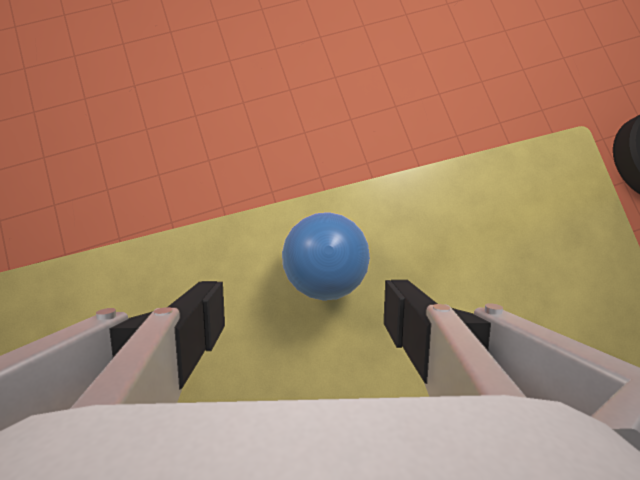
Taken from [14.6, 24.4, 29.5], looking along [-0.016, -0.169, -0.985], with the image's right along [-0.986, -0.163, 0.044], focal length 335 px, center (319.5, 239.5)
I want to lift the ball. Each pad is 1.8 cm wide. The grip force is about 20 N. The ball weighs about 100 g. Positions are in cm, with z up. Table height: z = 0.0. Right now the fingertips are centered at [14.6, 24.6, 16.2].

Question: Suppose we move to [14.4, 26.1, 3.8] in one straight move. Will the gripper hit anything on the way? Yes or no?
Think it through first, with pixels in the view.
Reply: Path of the gripper's tip: [305, 302] to [303, 319]
Height above the table: 16.2 cm to 3.8 cm
Nothing is in the way.
Answer: No
